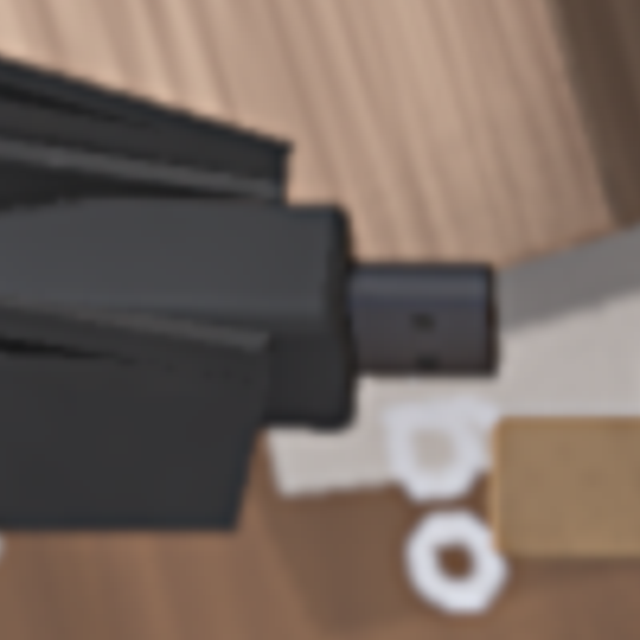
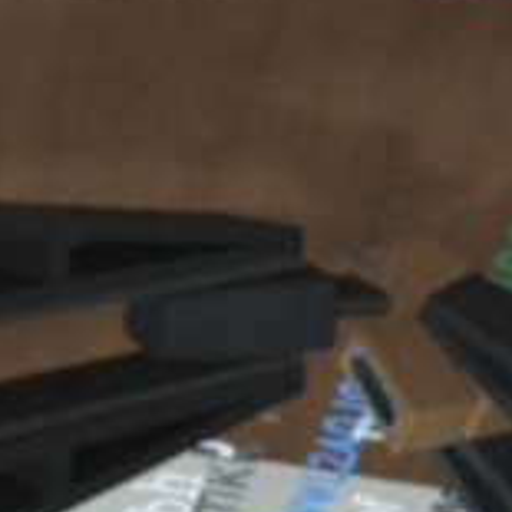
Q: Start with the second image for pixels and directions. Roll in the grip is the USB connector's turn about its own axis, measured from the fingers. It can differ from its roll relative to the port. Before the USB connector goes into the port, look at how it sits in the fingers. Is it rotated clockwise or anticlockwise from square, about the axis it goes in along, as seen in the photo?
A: It's rotated clockwise from square.
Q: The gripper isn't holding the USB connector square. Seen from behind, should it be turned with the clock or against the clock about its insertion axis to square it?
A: It should be turned against the clock.
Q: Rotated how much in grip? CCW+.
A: -5°
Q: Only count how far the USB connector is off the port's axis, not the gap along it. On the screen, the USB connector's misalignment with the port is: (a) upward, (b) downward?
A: (a) upward
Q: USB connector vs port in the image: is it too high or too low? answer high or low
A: high
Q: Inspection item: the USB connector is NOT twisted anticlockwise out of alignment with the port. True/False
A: False
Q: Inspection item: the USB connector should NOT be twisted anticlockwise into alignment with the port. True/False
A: True
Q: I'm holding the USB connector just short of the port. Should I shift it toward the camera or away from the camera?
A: I should shift it away from the camera.
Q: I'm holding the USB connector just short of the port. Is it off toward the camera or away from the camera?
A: It's off toward the camera.
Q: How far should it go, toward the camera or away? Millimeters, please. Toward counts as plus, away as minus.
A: -3.0 mm
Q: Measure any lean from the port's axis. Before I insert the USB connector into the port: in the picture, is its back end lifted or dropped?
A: Lifted
